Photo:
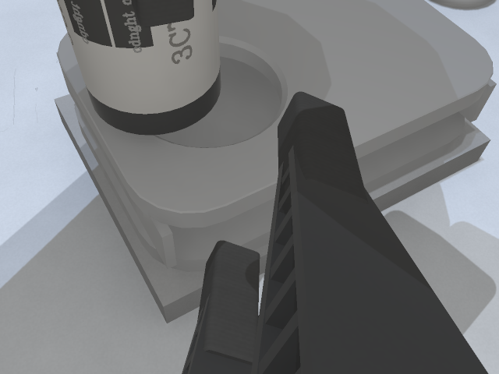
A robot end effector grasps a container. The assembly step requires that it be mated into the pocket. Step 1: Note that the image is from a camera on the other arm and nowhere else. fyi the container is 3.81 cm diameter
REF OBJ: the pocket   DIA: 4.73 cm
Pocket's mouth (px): (206, 86)
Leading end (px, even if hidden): (157, 91)
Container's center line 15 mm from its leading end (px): (149, 51)
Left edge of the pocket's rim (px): (128, 90)
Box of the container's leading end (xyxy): [99, 53, 214, 134]
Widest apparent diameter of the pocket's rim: 155 px
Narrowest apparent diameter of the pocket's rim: 105 px
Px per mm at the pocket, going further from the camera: 2.2
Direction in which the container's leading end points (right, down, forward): [-0.01, 0.58, 0.82]
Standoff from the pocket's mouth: 1.8 mm
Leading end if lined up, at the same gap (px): (206, 81)
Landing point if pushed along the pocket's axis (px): (157, 95)
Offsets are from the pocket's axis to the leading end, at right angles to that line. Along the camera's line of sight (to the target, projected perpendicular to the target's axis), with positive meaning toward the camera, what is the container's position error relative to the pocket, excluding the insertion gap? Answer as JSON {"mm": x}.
{"mm": 3.1}
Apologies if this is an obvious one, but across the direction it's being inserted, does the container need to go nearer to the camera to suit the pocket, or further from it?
further
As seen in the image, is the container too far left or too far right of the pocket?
Too far left
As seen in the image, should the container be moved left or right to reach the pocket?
Right
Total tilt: 3°
